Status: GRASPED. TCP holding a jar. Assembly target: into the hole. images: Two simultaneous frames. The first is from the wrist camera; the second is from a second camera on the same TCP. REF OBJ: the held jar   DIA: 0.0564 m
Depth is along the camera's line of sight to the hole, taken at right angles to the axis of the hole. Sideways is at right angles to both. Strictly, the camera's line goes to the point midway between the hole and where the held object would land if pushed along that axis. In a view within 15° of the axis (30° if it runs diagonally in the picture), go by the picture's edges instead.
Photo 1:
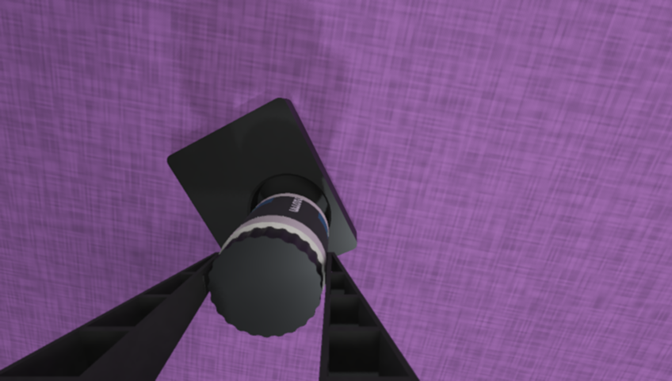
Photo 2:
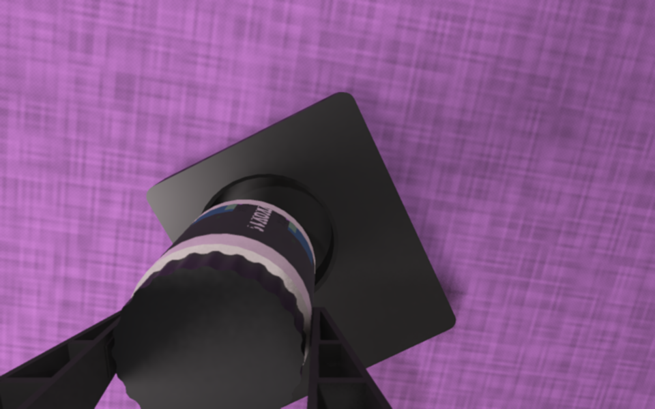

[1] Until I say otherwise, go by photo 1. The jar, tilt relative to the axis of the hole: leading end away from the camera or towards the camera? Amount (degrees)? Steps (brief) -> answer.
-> Leading end at (288, 231)
50 mm back along its center line: (274, 267)
If it were straight, that would be at (269, 268)
The difference has a component of 3.7 px towards the camera
At about 1.63 px/mm, that's 3.7 / 1.63 = 2.3 mm
Its tail end leans asin(2.3 / 50) = 3° that way, so its leading end points away from the camera
Answer: 3° away

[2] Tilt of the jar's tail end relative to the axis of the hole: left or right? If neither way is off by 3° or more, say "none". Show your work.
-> Leading end at (288, 231)
50 mm back along its center line: (274, 267)
If it were straight, that would be at (269, 268)
The difference has a component of 3.6 px right
At about 1.86 px/mm, that's 3.6 / 1.86 = 1.9 mm
Its tail end leans asin(1.9 / 50) = 2° that way, so its leading end points left
Answer: none

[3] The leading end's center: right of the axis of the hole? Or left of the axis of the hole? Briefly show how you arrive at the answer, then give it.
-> Leading end at (288, 231), hole at (288, 215)
Gap along the axis ≈ 29.5 mm
Pushed straight in, it lands at (296, 216)
Its miss has a component of 7.3 px right
Scale that way ≈ 1.25 px/mm
Offset = 7.3 / 1.25 = 5.8 mm
Answer: right

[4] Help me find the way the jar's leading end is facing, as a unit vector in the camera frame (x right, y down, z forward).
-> [0.00, -0.25, 0.97]

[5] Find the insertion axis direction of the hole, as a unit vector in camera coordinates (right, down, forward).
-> [0.06, -0.27, 0.96]

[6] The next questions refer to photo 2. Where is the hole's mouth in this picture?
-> (267, 244)

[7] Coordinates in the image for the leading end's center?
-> (248, 263)

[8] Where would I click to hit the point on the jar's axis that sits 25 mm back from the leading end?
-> (237, 288)

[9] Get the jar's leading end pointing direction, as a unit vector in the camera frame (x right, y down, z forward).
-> [0.00, -0.25, 0.97]

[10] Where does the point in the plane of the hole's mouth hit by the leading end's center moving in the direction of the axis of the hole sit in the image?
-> (254, 242)

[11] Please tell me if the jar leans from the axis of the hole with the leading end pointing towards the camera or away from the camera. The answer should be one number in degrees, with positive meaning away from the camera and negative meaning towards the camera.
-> -2

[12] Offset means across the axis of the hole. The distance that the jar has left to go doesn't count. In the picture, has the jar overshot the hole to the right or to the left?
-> It has overshot to the left.

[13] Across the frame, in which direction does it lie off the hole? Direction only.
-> left
